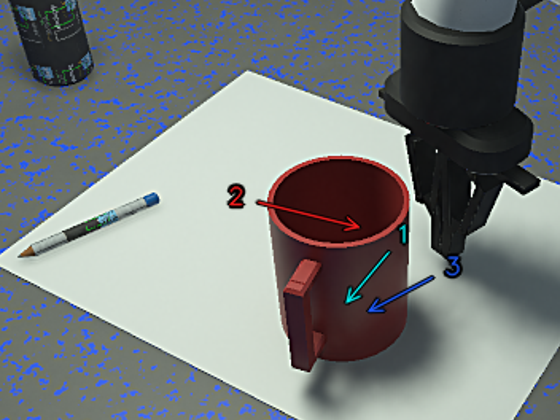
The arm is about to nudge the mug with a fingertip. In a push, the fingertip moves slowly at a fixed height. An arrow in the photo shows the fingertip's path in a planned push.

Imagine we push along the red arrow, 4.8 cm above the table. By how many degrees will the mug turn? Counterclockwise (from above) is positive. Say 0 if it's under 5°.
-46
